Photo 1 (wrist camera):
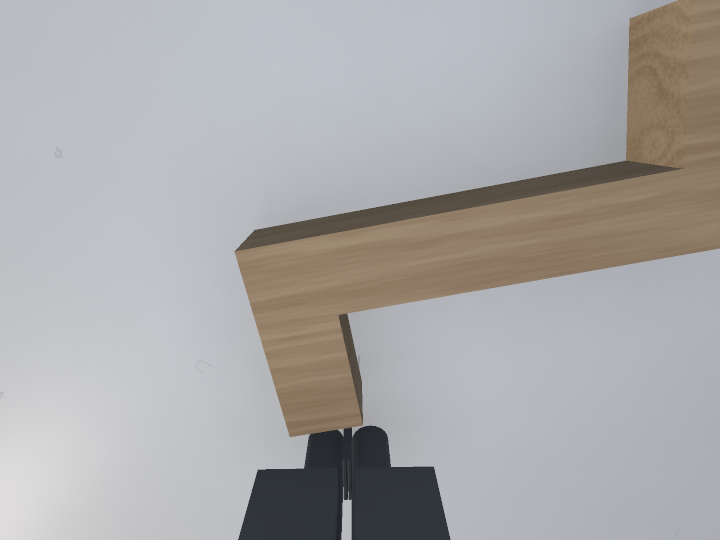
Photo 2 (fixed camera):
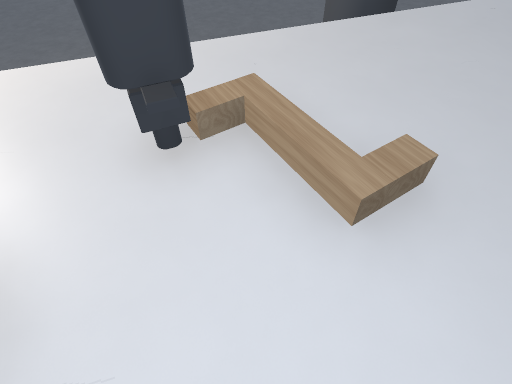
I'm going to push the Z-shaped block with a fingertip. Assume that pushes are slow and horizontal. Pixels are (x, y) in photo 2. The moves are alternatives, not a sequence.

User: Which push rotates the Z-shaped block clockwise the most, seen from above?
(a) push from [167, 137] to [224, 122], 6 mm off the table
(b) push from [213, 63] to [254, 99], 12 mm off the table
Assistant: (a)
